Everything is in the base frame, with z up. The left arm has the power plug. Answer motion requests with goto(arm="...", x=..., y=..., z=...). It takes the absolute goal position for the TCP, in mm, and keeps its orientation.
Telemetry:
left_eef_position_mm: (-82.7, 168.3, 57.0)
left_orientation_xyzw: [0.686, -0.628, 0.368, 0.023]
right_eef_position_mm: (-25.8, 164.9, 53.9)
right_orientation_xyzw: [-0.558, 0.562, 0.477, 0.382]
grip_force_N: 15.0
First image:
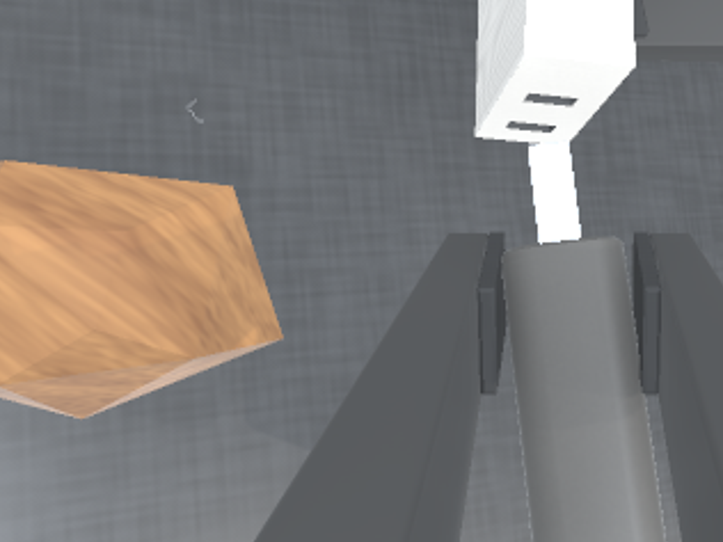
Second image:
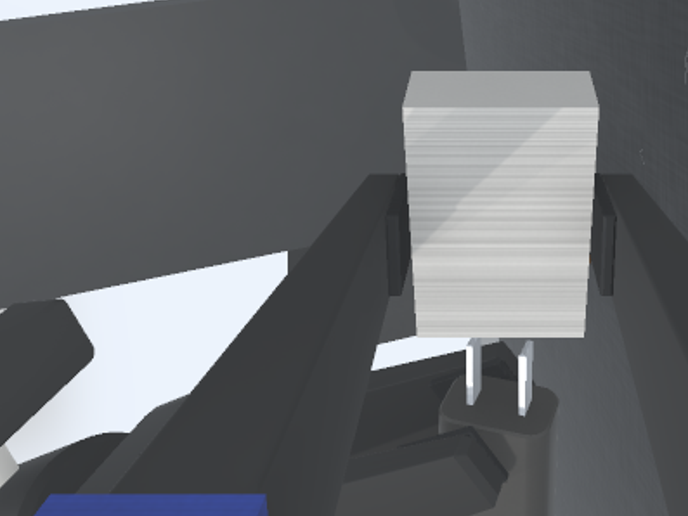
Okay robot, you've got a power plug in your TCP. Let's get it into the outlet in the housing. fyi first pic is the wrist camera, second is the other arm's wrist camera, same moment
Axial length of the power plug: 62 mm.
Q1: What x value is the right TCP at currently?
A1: -25.8
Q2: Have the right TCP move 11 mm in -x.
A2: goto(arm="right", x=-36.8, y=164.9, z=53.9)
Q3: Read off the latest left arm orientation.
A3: [0.686, -0.628, 0.368, 0.023]
